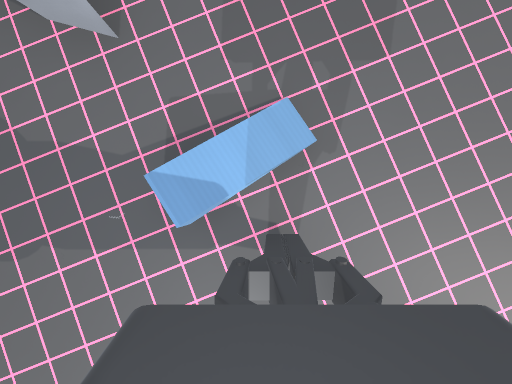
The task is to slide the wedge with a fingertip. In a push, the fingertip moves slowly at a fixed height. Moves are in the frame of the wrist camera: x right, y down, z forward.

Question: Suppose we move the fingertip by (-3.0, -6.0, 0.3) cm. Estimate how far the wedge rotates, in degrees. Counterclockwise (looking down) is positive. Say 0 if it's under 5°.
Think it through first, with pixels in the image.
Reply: The push goes from (282, 245) to (230, 141).
In the image, it goes mostly up.
The center of mass is at (221, 169).
The push's line passes right of the center of mass.
Pushing up, right of the center of mass, turns it counterclockwise.
Answer: 45

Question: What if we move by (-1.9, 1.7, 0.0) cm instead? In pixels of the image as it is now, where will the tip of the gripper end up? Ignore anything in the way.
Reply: (248, 274)

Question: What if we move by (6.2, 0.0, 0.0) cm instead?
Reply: (392, 245)

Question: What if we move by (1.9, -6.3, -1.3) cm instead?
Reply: (323, 127)

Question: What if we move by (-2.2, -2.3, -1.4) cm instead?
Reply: (242, 205)
